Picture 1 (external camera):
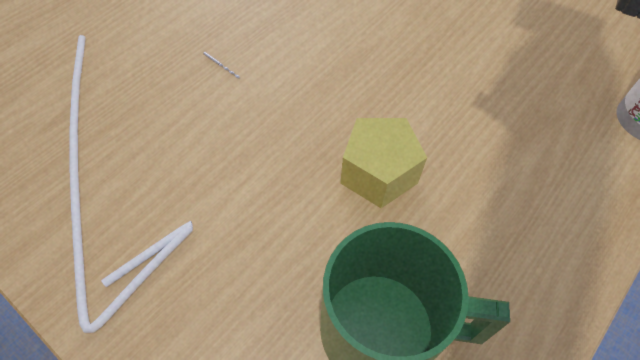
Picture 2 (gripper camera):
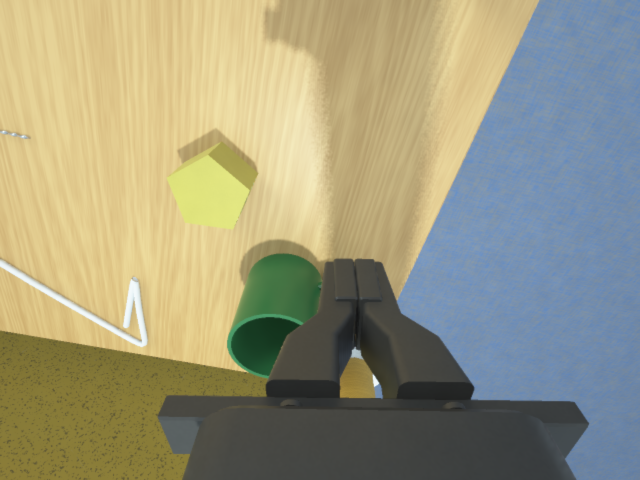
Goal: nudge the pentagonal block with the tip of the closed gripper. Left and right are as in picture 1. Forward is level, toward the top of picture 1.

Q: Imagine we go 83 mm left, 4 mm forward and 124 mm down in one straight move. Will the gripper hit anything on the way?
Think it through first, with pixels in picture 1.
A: Path of the gripper's tip: (638, 4) to (427, 139)
Height above the table: 193 mm to 69 mm
Nothing is in the way.
Answer: No
